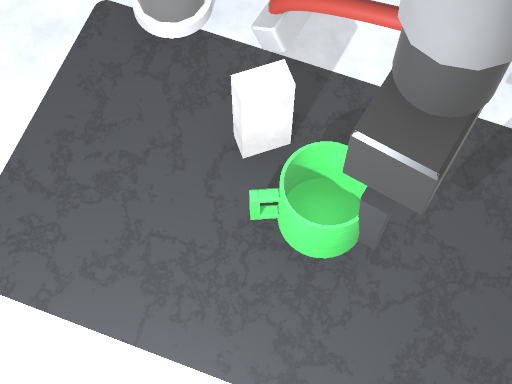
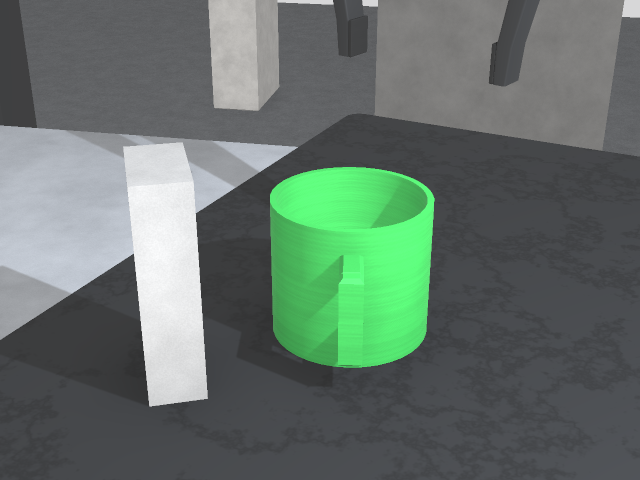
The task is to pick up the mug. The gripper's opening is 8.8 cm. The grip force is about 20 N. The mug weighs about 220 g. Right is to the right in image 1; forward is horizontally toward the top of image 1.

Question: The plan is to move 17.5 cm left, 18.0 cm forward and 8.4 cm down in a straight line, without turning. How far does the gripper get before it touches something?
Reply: All the way
